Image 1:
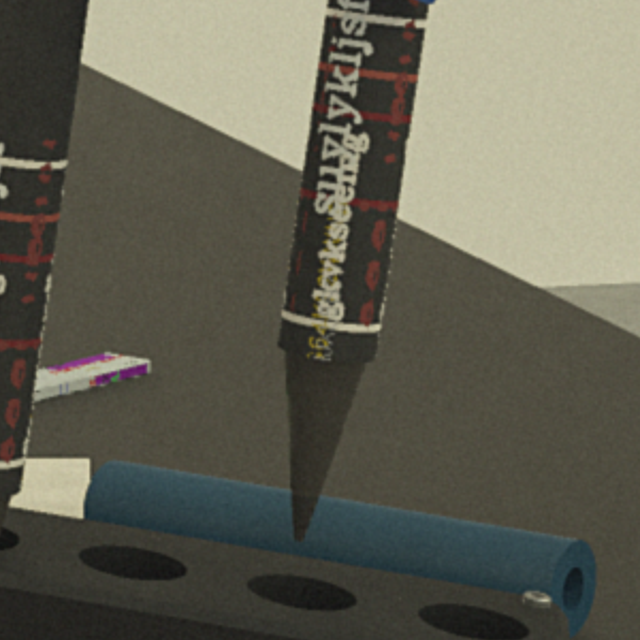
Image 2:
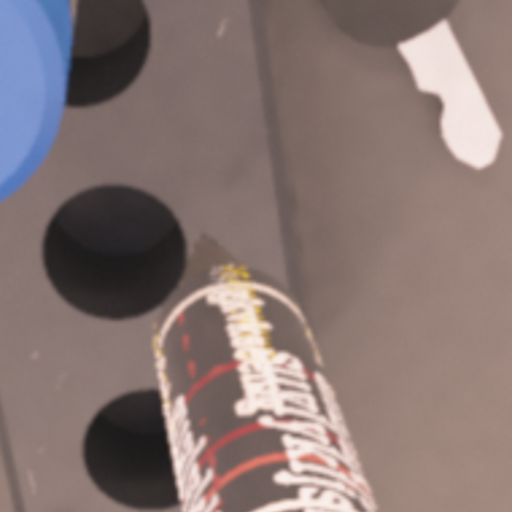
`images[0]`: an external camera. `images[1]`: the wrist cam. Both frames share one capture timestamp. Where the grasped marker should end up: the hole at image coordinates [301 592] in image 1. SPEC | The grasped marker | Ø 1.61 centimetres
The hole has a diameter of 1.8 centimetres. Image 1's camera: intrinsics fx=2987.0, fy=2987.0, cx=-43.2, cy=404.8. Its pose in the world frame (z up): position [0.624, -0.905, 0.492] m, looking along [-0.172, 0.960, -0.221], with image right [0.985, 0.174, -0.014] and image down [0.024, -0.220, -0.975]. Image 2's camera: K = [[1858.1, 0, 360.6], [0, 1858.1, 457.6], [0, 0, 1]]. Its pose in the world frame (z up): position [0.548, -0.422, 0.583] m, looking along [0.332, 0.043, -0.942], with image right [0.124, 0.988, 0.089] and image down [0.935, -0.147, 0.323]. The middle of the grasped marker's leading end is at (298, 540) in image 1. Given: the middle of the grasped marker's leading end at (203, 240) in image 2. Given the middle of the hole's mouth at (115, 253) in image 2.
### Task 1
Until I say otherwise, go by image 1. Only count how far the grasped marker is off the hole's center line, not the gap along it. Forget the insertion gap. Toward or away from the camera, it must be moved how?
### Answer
Toward the camera
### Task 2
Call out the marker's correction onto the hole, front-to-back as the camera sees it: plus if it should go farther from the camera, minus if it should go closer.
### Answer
-11 mm
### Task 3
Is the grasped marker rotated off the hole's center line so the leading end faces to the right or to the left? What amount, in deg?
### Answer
right, 1 degree
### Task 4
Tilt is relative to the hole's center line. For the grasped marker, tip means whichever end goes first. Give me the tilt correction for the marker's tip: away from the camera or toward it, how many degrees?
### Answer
Away from the camera, 4°
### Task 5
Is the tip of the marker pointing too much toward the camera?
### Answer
Yes
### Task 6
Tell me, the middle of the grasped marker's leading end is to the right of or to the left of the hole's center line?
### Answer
left
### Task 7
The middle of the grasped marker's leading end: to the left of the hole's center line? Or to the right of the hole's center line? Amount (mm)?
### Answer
left, 2 mm
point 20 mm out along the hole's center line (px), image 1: (321, 473)
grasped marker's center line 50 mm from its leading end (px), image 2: (249, 408)
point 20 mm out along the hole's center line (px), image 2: (113, 315)
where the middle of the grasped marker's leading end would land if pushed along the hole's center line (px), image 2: (202, 224)
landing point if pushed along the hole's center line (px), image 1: (293, 571)
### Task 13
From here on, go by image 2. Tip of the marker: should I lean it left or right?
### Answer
Right.
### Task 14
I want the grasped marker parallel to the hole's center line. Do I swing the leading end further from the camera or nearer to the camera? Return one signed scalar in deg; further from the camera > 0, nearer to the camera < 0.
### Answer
-1
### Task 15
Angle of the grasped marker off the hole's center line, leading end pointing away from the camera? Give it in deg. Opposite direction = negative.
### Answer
+1
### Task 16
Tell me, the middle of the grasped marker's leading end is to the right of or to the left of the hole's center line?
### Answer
right
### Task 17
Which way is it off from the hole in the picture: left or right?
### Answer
Right
